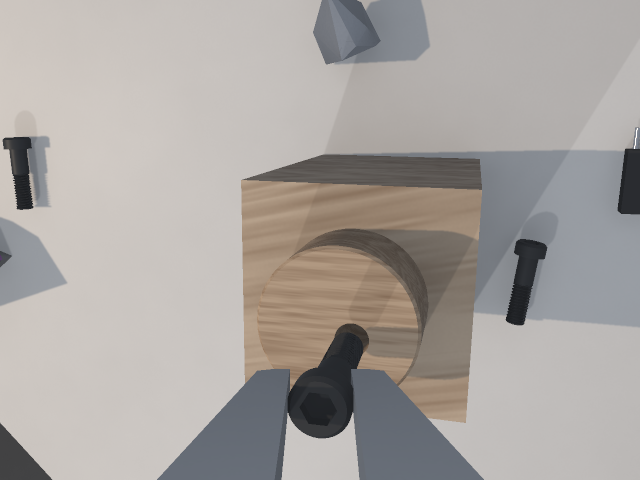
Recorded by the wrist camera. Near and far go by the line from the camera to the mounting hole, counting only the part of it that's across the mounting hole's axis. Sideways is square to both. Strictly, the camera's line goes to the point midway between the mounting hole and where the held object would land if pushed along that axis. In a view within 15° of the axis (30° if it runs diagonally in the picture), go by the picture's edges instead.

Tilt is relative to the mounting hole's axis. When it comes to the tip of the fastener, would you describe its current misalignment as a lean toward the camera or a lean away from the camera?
Away

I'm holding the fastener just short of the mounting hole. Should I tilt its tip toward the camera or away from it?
Toward the camera.
